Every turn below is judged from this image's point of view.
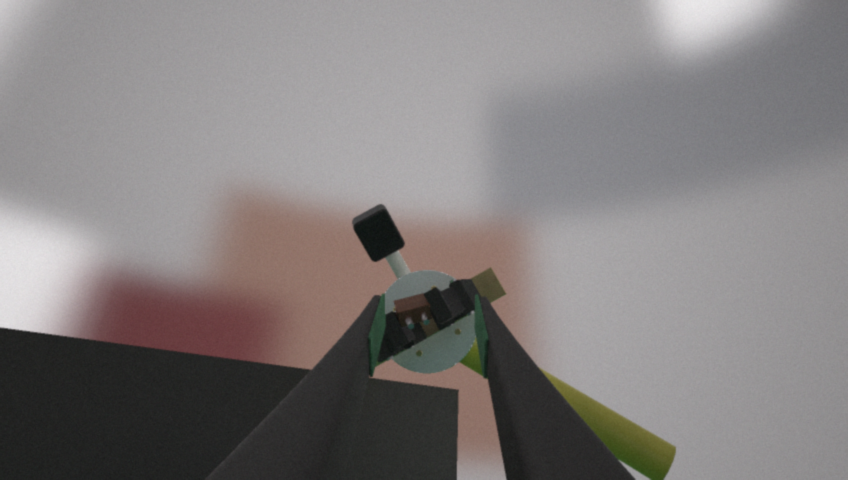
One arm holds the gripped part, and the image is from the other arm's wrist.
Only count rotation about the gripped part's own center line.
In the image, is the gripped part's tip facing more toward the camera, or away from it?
toward

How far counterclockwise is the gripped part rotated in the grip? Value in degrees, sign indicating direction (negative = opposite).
-16.2

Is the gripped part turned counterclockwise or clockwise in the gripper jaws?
clockwise
